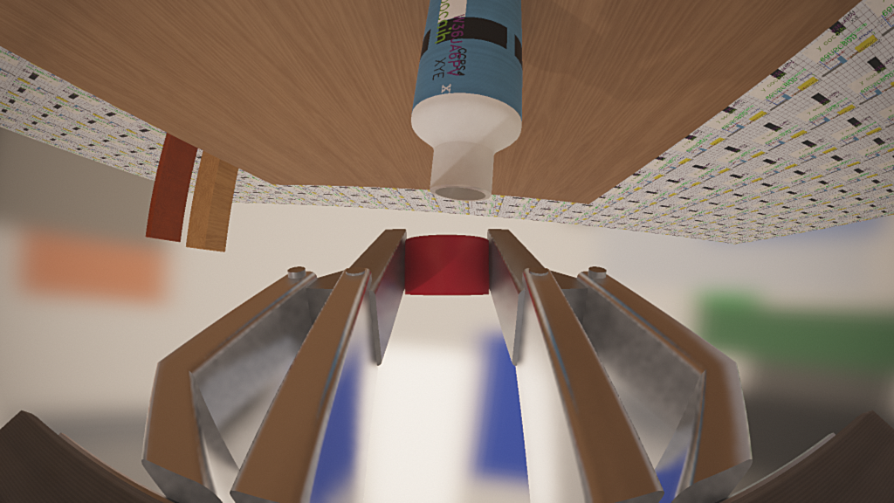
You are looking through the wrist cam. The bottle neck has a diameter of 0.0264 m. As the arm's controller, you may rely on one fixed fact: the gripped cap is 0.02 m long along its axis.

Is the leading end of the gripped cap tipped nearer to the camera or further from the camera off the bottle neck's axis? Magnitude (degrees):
1 degree further
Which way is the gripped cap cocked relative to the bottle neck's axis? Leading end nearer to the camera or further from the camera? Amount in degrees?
1 degree further
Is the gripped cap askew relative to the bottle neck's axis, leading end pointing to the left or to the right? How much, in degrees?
5 degrees left
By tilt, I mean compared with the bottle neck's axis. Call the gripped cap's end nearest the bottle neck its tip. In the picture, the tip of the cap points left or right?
left
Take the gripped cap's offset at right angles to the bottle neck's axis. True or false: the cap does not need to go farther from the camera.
False
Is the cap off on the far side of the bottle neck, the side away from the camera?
No
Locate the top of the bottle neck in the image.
(460, 194)
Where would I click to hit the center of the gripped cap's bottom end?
(446, 240)
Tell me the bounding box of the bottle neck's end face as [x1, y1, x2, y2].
[430, 186, 490, 201]
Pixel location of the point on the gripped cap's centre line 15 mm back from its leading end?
(446, 280)
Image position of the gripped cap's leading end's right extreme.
(488, 240)
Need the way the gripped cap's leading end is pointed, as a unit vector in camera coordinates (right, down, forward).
[0.00, -0.99, 0.10]
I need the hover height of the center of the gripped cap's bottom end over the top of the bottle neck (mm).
21.6
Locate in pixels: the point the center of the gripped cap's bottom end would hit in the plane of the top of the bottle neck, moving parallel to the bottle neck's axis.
(451, 186)
